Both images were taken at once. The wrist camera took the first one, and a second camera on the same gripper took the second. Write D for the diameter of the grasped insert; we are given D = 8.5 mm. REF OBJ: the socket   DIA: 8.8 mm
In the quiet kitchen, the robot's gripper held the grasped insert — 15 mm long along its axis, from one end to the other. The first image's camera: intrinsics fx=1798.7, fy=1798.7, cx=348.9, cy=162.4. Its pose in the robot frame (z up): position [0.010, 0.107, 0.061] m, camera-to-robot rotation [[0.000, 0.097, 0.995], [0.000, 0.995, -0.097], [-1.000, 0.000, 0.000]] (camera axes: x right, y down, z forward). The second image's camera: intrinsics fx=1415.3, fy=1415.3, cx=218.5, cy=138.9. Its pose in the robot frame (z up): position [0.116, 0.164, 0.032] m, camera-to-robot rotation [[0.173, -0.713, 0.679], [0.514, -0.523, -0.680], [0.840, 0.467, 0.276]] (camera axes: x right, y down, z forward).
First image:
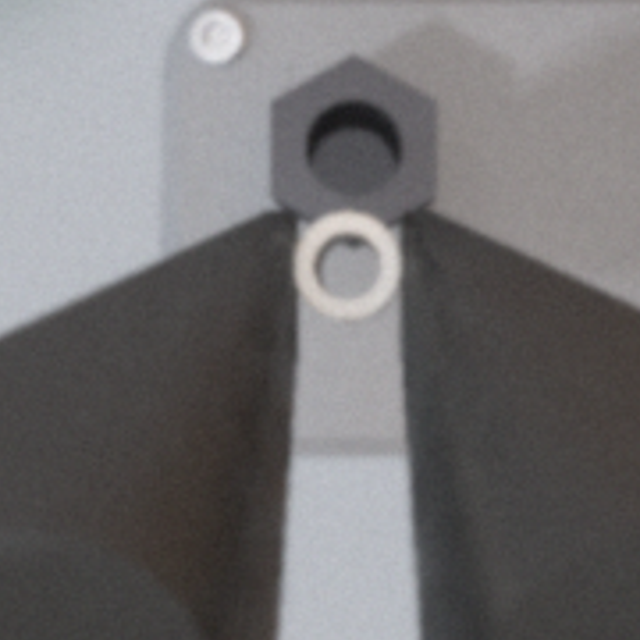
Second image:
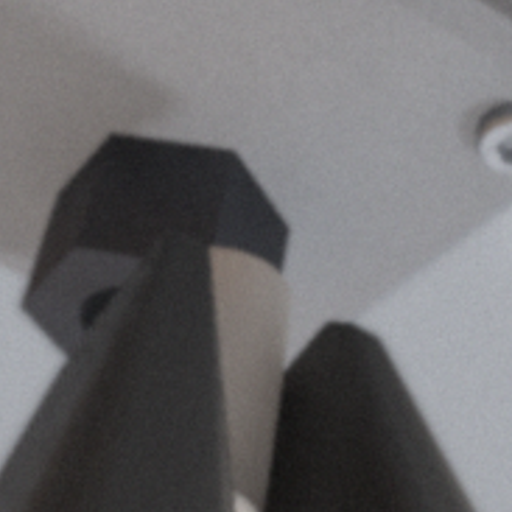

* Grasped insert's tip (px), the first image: (351, 272)
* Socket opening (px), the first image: (353, 148)
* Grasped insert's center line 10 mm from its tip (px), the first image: (349, 268)
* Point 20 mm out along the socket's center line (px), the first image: (354, 121)
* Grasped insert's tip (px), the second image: (222, 292)
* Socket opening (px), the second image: (142, 327)
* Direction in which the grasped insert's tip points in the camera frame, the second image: [0.15, -0.72, 0.67]
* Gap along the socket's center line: 3 mm
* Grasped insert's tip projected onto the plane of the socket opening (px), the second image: (232, 249)
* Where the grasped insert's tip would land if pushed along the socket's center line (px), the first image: (351, 273)
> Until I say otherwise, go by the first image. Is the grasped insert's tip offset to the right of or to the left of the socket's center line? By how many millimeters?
0 mm
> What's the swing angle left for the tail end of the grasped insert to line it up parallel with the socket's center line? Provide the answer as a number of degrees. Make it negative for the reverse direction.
-1
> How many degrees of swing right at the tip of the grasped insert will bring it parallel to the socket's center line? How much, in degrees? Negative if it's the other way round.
-1
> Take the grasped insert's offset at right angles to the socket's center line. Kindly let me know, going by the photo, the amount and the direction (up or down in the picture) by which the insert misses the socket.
Down, 11 mm
